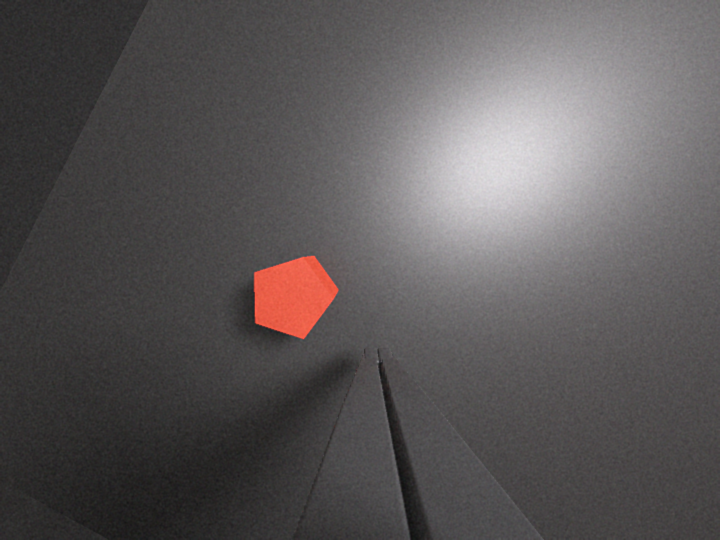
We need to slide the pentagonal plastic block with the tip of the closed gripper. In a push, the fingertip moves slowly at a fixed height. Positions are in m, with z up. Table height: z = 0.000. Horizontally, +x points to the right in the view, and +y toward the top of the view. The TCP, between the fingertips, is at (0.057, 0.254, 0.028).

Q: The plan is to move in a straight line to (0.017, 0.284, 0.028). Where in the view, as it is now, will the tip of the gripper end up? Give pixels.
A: (311, 308)

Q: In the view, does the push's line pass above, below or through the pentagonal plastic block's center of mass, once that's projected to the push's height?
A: Through it

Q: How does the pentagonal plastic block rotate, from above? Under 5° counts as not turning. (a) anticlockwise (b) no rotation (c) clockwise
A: b

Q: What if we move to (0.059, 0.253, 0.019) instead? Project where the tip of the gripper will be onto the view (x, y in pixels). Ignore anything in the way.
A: (379, 353)
